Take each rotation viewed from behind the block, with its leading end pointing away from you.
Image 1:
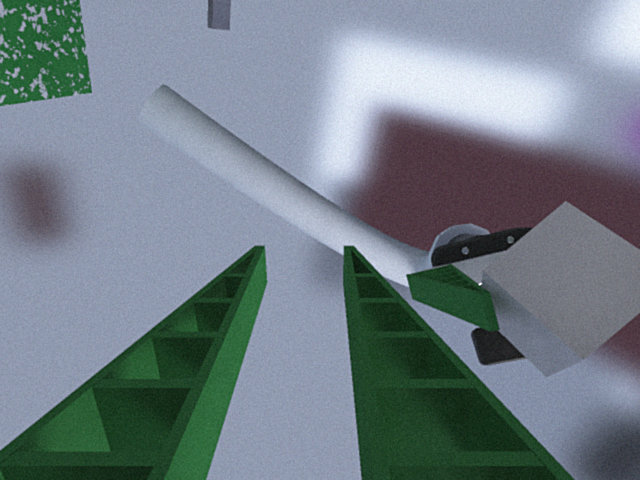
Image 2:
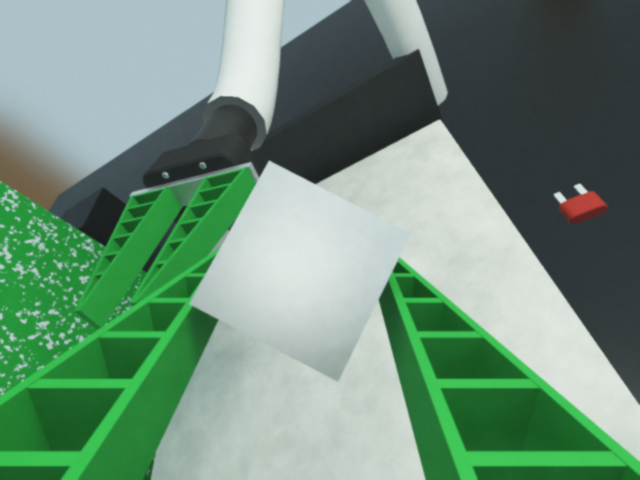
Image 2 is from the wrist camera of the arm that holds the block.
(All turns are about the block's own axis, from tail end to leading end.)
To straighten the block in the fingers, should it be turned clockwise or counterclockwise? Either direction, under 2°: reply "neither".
counterclockwise
